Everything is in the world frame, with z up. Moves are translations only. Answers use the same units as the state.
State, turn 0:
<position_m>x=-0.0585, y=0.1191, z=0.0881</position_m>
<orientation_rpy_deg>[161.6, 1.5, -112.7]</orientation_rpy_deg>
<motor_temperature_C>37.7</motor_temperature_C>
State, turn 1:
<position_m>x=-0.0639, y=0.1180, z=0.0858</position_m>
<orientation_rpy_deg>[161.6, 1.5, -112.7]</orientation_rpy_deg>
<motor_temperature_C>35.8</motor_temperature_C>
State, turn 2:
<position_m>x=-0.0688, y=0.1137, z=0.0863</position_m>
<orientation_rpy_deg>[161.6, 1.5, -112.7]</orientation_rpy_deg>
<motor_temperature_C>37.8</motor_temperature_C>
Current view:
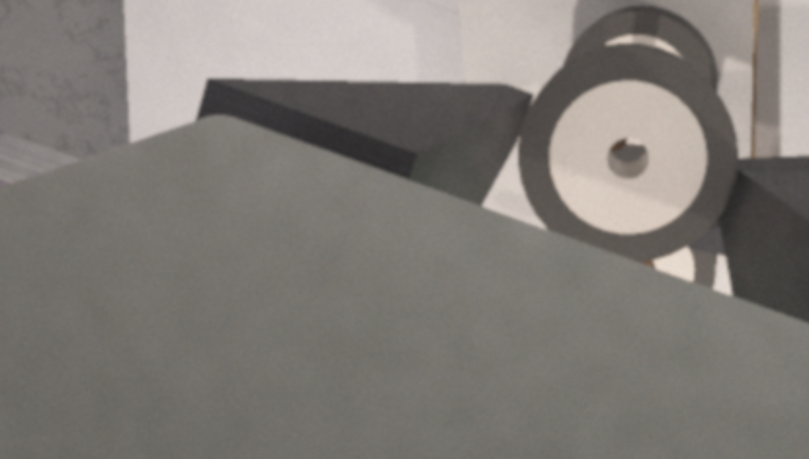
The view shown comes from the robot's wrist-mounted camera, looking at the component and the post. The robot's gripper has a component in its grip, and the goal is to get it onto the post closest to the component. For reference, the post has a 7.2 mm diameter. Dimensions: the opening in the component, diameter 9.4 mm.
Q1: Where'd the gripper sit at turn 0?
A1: x=-0.0585, y=0.1191, z=0.0881

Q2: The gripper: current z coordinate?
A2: 0.0863 m

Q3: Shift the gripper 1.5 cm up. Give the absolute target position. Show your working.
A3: Now at x=-0.0688, y=0.1137, z=0.0863
Move by x=0.0000, y=0.0000, z=0.0150
x: -0.0688 + 0.0000 = -0.0688
y: 0.1137 + 0.0000 = 0.1137
z: 0.0863 + 0.0150 = 0.1013
Answer: x=-0.0688, y=0.1137, z=0.1013
